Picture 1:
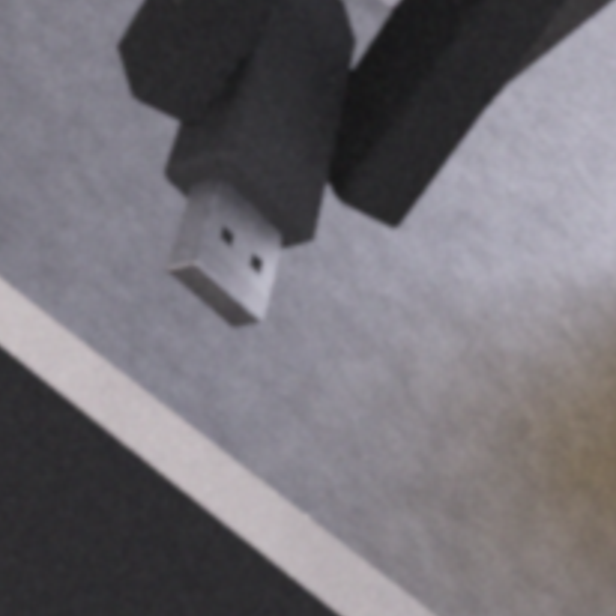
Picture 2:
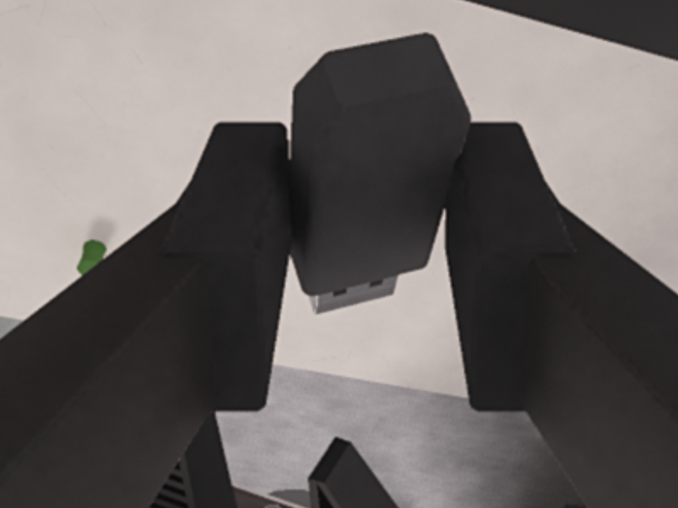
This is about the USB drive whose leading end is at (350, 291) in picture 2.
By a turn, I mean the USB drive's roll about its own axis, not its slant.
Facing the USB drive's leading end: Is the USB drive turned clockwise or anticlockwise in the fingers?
Clockwise
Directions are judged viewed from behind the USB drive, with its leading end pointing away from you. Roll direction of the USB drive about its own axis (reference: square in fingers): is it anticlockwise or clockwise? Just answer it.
Anticlockwise
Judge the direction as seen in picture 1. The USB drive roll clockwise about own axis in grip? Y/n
Yes
